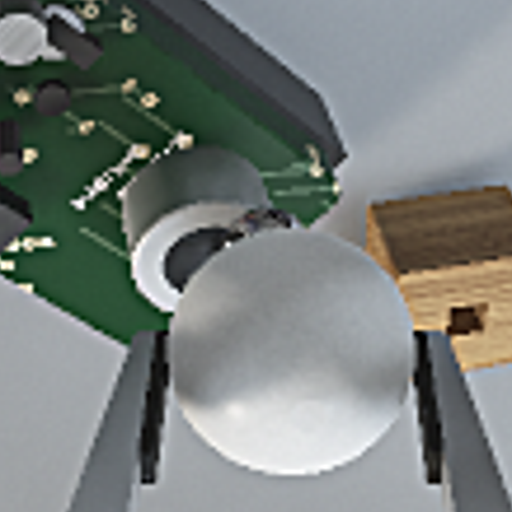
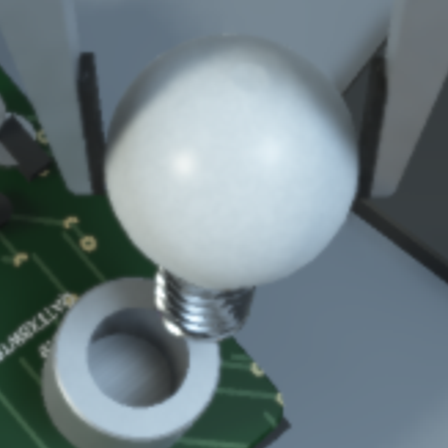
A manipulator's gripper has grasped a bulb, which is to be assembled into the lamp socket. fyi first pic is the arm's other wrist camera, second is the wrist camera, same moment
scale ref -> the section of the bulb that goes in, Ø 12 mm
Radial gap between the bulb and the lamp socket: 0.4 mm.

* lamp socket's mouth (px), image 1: (208, 262)
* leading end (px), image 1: (264, 247)
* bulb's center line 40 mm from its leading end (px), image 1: (306, 410)
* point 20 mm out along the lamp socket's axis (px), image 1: (235, 367)
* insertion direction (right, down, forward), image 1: [-0.21, -0.64, 0.74]
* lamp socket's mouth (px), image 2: (138, 357)
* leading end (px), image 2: (201, 303)
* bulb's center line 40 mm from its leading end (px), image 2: (248, 85)
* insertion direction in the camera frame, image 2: [-0.24, 0.32, 0.92]
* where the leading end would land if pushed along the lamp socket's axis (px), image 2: (193, 315)
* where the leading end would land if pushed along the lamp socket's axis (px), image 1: (256, 223)
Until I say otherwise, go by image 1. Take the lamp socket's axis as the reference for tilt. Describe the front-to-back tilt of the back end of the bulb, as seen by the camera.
Leaning toward the camera
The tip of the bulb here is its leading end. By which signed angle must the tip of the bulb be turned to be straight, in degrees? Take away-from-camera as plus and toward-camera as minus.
-16.7°
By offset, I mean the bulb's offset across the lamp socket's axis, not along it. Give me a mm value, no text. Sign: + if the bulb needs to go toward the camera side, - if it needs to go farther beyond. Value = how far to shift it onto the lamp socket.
-4.6
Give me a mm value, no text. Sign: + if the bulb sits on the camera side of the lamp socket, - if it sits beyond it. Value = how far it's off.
4.6
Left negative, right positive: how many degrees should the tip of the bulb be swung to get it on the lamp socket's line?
-1.7°
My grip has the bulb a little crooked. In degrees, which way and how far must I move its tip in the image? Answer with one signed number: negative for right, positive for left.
1.7°
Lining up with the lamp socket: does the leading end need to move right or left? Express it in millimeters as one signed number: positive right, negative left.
-7.6
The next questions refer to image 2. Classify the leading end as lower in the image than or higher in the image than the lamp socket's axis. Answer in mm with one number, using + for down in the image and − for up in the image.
-5.8
